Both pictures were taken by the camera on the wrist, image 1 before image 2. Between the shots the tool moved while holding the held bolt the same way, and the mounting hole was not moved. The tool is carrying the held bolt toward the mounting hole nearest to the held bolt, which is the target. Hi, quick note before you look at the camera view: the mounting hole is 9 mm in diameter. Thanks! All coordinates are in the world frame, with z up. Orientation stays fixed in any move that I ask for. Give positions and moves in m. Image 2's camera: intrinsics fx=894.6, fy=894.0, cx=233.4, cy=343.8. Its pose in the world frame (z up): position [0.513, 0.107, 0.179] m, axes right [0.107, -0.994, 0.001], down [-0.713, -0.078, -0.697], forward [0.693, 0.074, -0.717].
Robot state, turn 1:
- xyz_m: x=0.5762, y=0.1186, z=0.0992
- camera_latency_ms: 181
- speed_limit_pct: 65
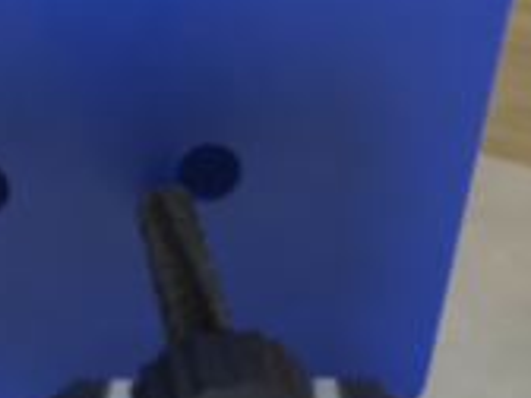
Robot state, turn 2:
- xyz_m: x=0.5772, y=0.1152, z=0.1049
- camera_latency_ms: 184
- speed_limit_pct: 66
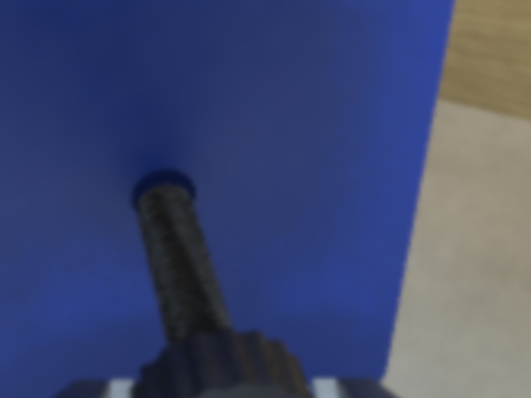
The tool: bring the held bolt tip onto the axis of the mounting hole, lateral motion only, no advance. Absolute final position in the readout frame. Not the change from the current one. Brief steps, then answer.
Now at x=0.5772, y=0.1152, z=0.1049
Move by x=0.0001, y=-0.0002, z=0.0006
x: 0.5772 + 0.0001 = 0.5773
y: 0.1152 - 0.0002 = 0.1150
z: 0.1049 + 0.0006 = 0.1055
Final answer: x=0.5773, y=0.1150, z=0.1055
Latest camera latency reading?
184 ms
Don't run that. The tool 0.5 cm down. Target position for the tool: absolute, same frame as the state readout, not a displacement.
x=0.5772, y=0.1152, z=0.0999
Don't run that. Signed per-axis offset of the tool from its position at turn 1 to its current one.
x=0.0010, y=-0.0034, z=0.0057
